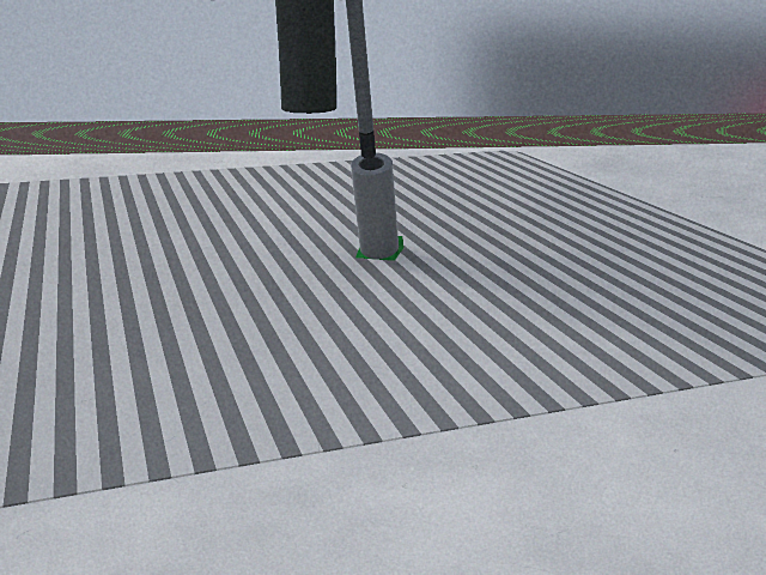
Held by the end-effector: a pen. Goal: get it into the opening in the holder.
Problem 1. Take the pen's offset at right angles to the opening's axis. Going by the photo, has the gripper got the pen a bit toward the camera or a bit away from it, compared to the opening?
A bit away from the camera, 2 mm.
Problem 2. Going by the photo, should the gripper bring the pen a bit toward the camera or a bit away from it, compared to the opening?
A bit toward the camera, 2 mm.
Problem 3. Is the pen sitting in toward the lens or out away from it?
out
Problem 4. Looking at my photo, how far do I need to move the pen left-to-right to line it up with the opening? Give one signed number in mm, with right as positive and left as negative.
+1 mm
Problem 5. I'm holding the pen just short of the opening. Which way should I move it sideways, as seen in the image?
Right.
